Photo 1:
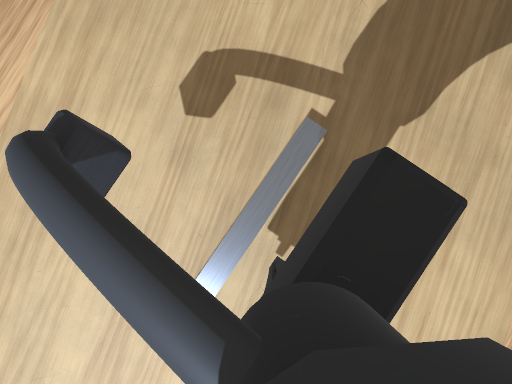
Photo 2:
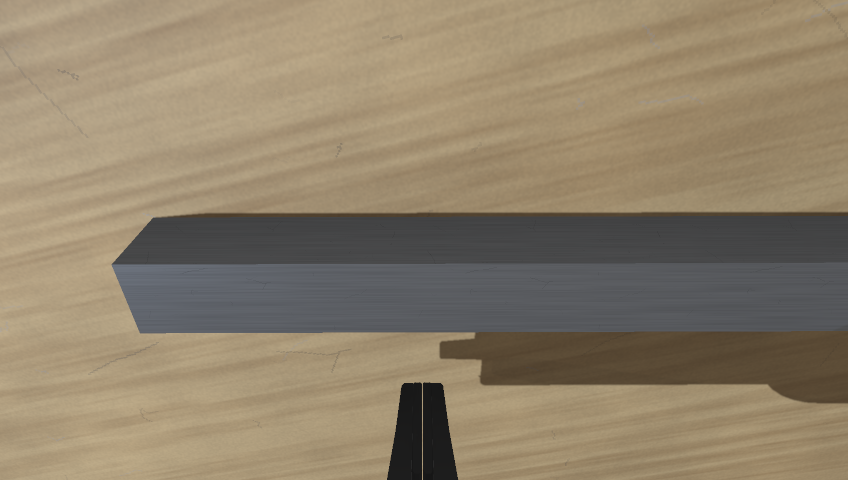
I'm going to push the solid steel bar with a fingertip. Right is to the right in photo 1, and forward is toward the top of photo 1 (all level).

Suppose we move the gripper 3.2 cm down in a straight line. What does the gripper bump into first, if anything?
The table
